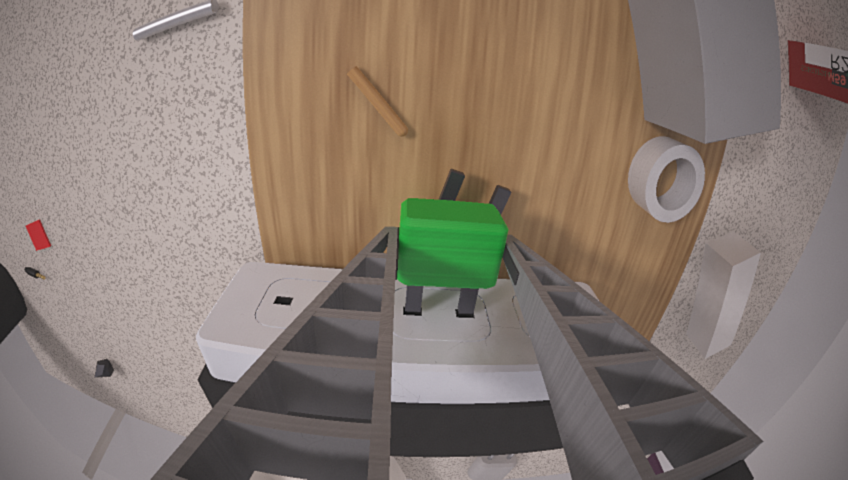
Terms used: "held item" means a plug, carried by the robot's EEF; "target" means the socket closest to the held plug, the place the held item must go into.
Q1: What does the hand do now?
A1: It's lined up and straight, so push it straight in.
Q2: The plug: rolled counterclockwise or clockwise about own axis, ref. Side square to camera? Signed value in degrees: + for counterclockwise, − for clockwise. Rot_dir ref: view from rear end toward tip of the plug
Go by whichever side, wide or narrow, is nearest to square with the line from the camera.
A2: +9.9
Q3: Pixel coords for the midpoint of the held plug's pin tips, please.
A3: (439, 310)
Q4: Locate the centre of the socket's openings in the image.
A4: (438, 312)
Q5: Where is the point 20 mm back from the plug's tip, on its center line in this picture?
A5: (445, 270)
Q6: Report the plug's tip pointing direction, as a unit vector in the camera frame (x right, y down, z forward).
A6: [-0.09, 0.88, 0.47]
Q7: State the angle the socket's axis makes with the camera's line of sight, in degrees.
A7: 50.3
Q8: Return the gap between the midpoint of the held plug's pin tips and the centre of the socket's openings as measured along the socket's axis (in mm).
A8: 1
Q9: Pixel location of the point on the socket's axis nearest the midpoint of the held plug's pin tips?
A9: (439, 310)
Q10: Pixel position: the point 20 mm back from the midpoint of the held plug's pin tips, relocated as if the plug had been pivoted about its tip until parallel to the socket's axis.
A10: (445, 270)
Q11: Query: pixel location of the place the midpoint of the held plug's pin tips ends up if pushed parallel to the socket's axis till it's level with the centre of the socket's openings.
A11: (438, 312)
